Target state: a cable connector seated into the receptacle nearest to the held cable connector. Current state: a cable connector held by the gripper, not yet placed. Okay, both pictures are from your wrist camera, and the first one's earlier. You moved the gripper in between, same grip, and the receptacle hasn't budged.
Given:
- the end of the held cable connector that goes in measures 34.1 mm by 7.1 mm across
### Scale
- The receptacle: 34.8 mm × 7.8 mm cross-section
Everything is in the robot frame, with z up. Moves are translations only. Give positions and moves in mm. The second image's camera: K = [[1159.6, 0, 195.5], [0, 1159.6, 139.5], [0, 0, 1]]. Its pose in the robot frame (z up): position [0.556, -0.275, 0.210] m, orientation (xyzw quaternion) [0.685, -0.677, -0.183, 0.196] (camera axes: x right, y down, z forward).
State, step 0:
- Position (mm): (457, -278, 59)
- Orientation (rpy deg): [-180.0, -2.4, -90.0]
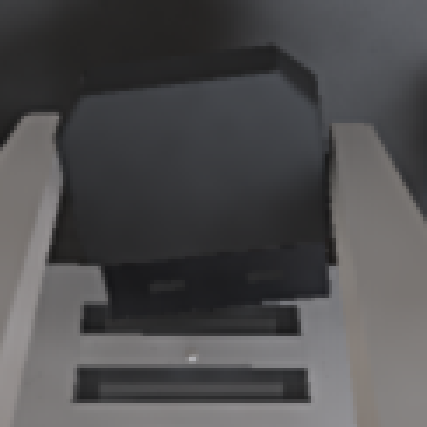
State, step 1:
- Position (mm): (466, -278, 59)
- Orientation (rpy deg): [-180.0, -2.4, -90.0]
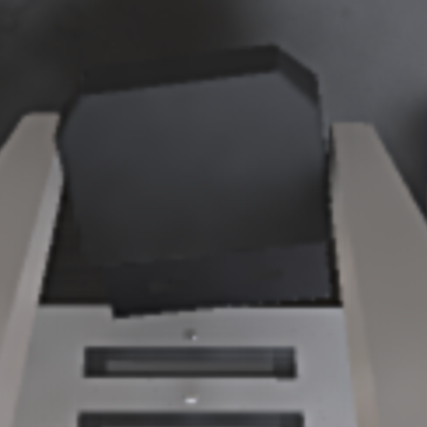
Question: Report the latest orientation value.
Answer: [-180.0, -2.4, -90.0]
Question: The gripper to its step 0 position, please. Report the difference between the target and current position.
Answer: (-9, 0, 0)
